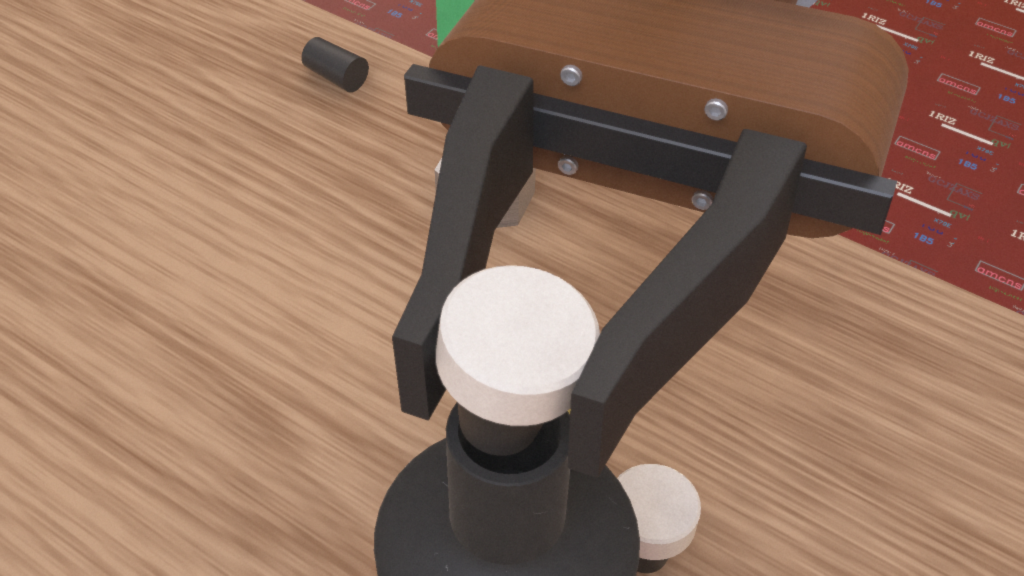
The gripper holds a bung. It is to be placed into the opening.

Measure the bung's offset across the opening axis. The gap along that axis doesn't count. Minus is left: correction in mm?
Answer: 2.3 mm

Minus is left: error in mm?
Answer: -2.3 mm

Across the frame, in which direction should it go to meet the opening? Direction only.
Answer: right

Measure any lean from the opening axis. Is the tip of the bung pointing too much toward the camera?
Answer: No

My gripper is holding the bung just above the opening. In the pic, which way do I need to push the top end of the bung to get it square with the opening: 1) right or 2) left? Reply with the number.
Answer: 2

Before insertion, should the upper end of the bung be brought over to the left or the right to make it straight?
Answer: left

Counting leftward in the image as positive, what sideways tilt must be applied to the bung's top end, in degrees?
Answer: 6.8°
